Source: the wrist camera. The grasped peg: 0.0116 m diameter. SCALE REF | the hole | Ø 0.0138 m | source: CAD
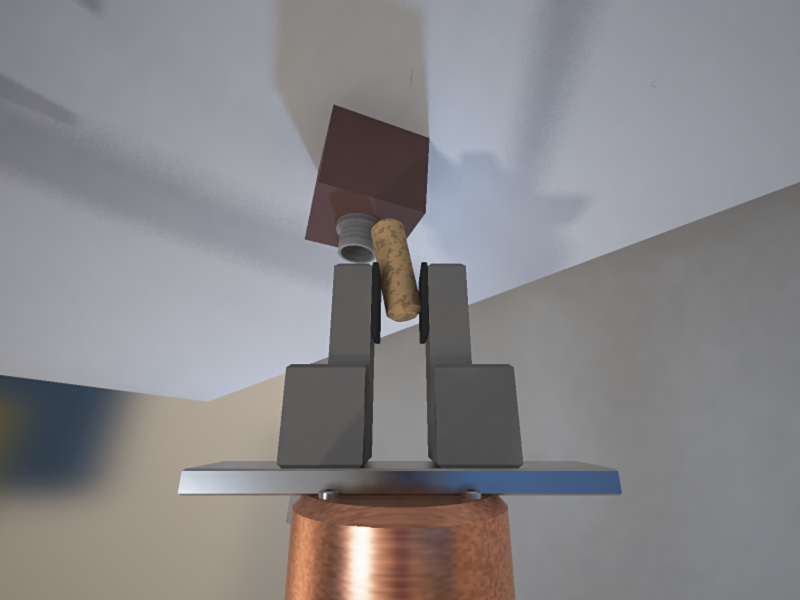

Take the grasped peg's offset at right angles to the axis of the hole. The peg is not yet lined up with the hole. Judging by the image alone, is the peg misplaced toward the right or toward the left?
Toward the right
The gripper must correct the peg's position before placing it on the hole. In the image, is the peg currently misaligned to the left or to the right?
To the right
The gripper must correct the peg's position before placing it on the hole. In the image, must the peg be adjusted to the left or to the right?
To the left
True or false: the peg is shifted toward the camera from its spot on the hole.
True
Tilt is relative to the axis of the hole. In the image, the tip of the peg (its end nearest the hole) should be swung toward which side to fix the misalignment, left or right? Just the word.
right
